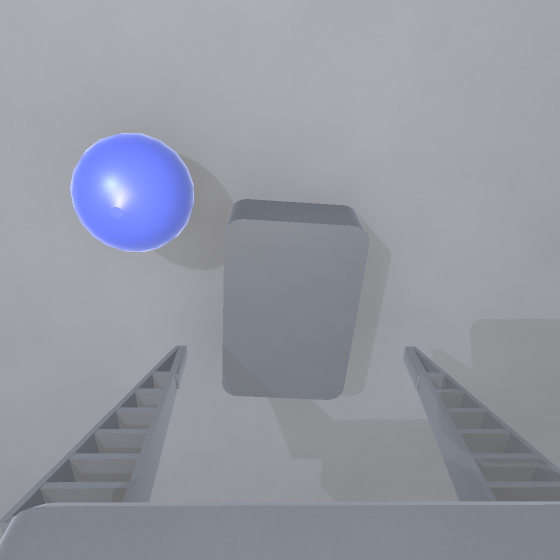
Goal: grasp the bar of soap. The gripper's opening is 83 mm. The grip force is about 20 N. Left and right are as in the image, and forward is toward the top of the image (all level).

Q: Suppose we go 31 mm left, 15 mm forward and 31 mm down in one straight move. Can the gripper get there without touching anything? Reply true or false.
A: false
